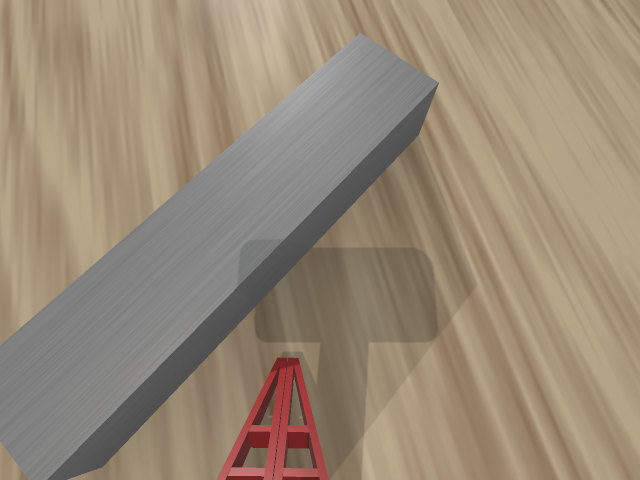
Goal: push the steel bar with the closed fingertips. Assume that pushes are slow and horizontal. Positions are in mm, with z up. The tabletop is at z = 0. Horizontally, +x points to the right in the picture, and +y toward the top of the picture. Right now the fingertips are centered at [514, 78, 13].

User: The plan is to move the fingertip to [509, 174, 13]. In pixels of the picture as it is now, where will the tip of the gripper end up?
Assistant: [281, 118]

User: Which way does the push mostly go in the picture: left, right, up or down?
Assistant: up

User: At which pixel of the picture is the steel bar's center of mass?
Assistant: [243, 228]

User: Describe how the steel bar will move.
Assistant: It slides, and turns counterclockwise by about 25° (seen from above).
